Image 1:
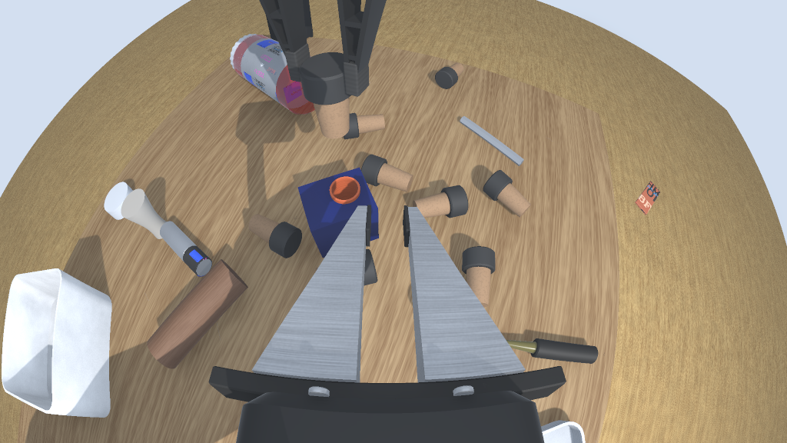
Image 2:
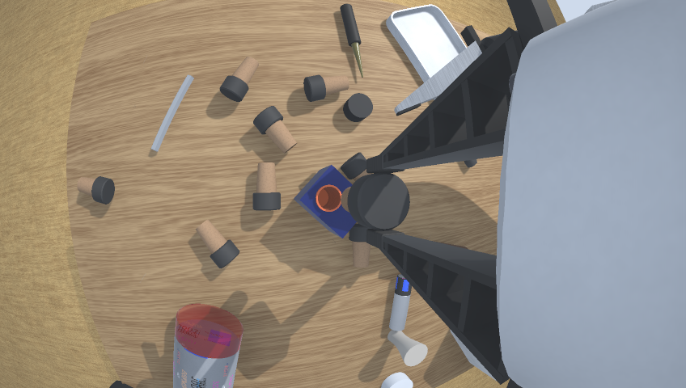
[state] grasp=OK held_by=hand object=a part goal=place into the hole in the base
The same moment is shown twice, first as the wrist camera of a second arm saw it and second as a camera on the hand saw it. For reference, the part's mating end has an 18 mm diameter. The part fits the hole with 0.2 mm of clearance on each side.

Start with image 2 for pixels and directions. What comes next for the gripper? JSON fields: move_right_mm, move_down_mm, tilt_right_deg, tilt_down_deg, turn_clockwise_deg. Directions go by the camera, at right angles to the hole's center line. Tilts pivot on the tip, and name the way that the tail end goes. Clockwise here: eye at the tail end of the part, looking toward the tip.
{"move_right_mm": 0.1, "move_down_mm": 0.2, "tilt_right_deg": 0, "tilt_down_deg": 0, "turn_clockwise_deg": 0}
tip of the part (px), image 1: (335, 129)
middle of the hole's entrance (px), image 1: (344, 188)
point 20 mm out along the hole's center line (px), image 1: (341, 170)
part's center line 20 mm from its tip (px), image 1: (331, 100)
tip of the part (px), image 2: (353, 199)
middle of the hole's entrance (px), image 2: (329, 198)
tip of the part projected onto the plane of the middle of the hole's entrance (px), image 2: (329, 198)
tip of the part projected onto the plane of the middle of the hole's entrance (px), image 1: (344, 188)

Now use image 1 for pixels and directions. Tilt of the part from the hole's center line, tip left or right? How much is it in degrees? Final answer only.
0°
